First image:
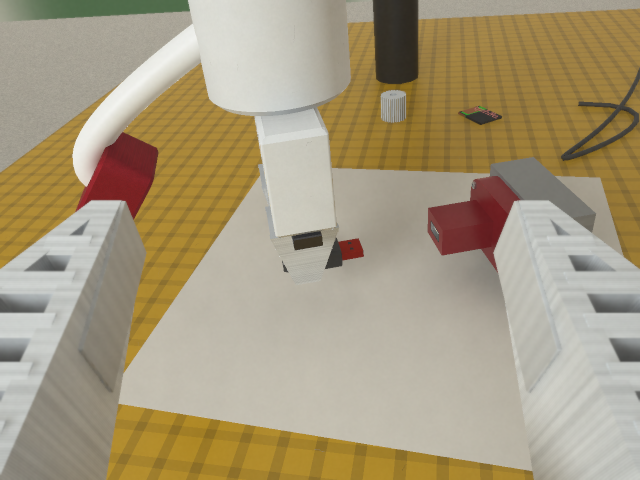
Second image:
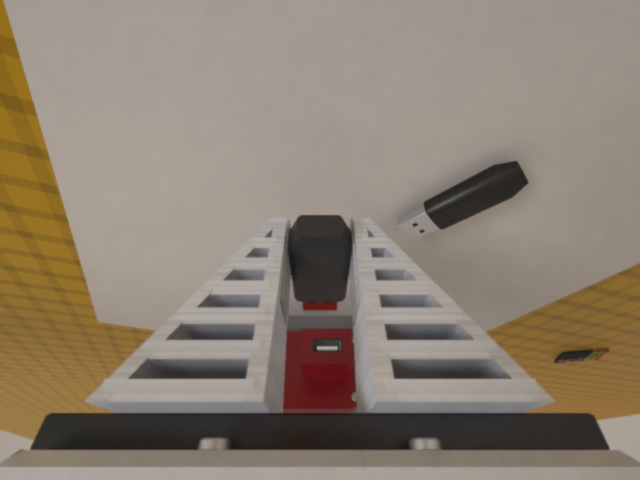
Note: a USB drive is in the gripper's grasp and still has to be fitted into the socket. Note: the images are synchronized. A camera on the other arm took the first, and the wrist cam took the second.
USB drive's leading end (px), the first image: [361, 247]
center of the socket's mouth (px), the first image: [434, 231]
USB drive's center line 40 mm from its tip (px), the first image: [288, 260]
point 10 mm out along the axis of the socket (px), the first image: [417, 234]
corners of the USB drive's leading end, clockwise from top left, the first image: [358, 237], [363, 250], [363, 257], [359, 244]
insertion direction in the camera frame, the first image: [0.98, -0.17, 0.08]
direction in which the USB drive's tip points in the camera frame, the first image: [0.98, -0.17, 0.08]
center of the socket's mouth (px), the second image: [327, 345]
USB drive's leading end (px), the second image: [319, 304]
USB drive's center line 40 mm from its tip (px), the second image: [319, 234]
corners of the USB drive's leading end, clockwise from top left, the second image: [303, 299], [336, 299], [336, 310], [303, 310]
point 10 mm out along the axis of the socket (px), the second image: [327, 337]
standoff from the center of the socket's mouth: 42.3 mm
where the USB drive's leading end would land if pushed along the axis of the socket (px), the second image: [319, 346]
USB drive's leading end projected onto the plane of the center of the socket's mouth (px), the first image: [436, 234]
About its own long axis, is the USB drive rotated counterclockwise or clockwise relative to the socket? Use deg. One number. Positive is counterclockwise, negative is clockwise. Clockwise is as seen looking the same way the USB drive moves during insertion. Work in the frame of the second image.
0
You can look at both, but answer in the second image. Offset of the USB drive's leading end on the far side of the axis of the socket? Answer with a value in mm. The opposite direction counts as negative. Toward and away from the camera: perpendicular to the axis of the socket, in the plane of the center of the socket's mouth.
-0.4
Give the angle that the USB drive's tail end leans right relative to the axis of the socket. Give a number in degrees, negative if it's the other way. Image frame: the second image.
0
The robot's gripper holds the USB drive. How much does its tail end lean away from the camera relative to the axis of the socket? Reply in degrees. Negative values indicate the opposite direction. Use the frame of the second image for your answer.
0
